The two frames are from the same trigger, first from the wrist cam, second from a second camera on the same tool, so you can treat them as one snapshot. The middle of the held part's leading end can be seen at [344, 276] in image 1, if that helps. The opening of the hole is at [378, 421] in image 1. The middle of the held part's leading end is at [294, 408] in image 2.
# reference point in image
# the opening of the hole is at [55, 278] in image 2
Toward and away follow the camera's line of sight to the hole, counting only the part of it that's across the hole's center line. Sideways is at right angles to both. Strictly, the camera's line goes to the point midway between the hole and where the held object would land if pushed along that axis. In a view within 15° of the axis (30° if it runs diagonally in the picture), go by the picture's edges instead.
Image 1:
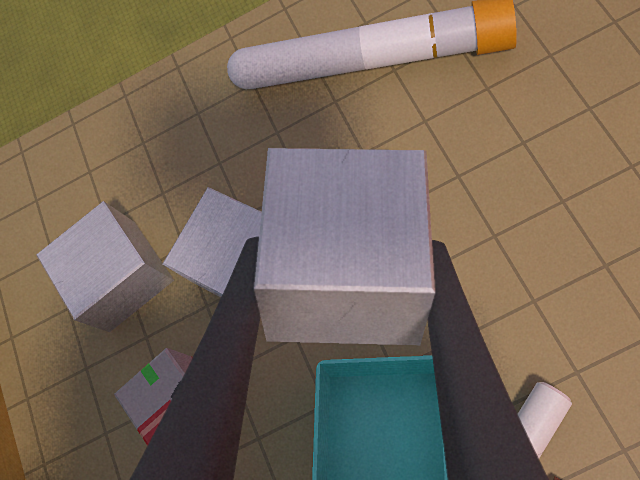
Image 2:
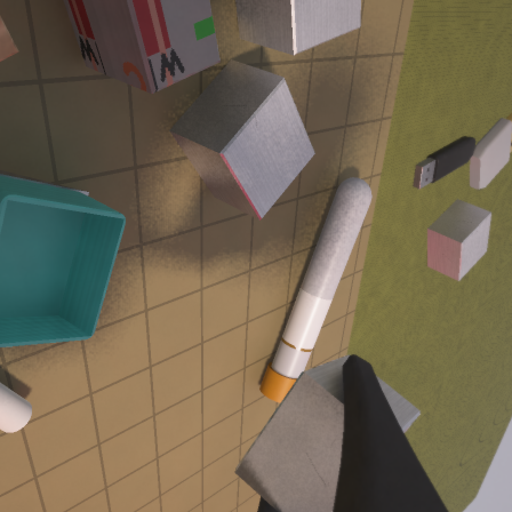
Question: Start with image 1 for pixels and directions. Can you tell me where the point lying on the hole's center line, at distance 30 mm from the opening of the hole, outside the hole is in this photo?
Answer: [361, 394]

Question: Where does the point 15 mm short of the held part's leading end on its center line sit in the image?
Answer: [345, 240]

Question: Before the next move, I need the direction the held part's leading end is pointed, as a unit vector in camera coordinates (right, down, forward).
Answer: [0.02, 0.52, 0.85]

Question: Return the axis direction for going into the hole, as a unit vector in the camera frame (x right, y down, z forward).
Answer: [0.22, 0.47, 0.85]

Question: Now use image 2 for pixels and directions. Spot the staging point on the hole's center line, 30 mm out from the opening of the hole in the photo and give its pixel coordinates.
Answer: [138, 327]

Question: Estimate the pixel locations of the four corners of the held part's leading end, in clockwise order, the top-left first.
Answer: [301, 371], [346, 355], [288, 436], [235, 468]

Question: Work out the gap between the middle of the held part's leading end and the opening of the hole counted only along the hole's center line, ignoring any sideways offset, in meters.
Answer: 0.0711

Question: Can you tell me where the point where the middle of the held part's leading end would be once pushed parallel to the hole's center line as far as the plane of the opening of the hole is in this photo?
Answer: [93, 290]

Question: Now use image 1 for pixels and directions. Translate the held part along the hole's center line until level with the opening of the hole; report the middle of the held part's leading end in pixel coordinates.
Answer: [389, 374]

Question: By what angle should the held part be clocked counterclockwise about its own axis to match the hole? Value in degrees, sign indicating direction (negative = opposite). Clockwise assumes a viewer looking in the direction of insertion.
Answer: 0

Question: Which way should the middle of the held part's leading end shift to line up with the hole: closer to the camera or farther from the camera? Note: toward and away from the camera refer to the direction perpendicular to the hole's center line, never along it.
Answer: closer

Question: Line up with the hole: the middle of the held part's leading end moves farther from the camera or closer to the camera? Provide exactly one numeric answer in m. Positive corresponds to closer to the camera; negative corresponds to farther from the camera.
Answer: 0.0112
